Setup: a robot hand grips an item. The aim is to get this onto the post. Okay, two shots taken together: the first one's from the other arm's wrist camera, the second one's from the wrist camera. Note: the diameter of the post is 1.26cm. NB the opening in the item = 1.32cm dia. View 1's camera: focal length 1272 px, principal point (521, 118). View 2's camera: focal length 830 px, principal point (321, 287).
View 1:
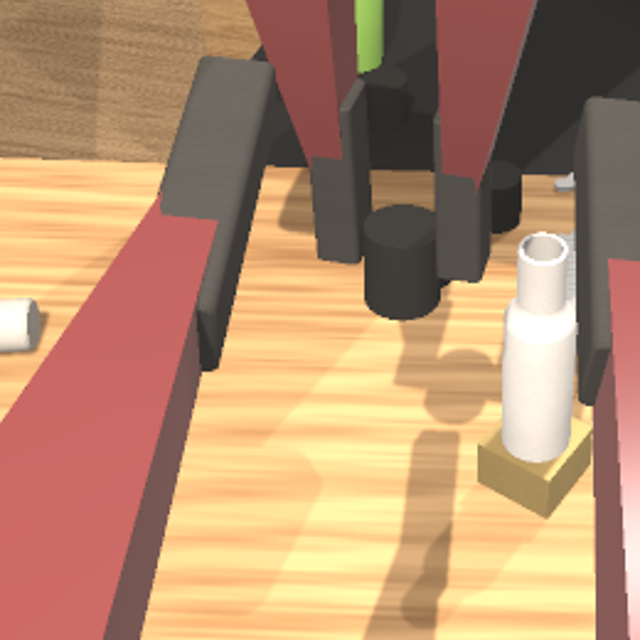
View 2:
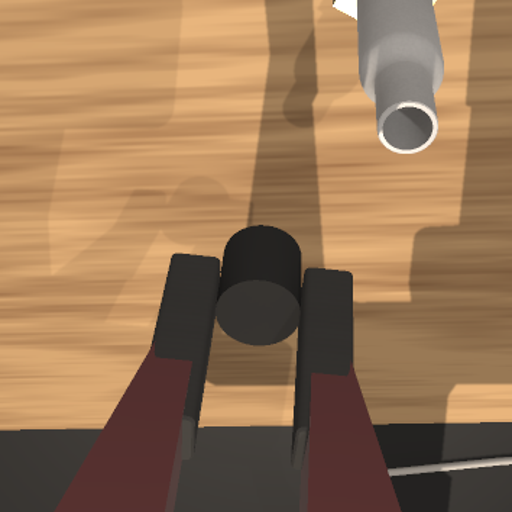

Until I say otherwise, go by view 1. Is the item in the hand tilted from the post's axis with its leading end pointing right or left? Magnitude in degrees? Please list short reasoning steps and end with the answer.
Leading end at (402, 297)
10 mm back along its center line: (402, 261)
If it were straight, that would be at (401, 264)
The difference has a component of 1.6 px right
At about 4.46 px/mm, that's 1.6 / 4.46 = 0.4 mm
Its tail end leans asin(0.4 / 10) = 2° that way, so its leading end points left
Answer: Left, 2°
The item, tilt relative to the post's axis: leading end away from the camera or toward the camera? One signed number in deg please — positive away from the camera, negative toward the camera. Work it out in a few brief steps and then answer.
Leading end at (402, 297)
10 mm back along its center line: (402, 261)
If it were straight, that would be at (401, 264)
The difference has a component of 2.4 px away from the camera
At about 2.92 px/mm, that's 2.4 / 2.92 = 0.8 mm
Its tail end leans asin(0.8 / 10) = 5° that way, so its leading end points toward the camera
Answer: -5
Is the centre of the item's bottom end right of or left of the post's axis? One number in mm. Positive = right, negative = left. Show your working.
Leading end at (402, 297), post at (543, 248)
Gap along the axis ≈ 7.0 mm
Pushed straight on, it lands at (403, 320)
Its miss has a component of 139.3 px left
Scale that way ≈ 4.16 px/mm
Offset = 139.3 / 4.16 = 33.5 mm
Answer: -33.5
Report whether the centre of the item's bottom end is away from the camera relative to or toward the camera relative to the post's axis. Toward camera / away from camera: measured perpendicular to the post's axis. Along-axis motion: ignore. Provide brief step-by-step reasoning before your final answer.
View 1: leading end at (402, 297), post at (543, 248)
View 2: leading end at (262, 256), post at (407, 128)
Let g be the gap along the axis, d the offset away from view 1's camera, and s the offset to the right in view 1
s ≈ -33.5 mm
In view 1 it looks -12.5 mm out along the axis: 0.77 g + 0.64 d + 0.04 s = -12.5
In view 2 it looks 23.7 mm out along the axis: 0.54 g - 0.84 d + 0.05 s = 23.7
Solving: g = 6.9 mm, d = -25.8 mm
Answer: Toward
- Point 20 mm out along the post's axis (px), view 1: (545, 184)
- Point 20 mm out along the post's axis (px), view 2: (413, 186)
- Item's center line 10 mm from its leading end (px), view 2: (260, 284)
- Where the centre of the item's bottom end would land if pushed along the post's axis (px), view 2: (264, 236)
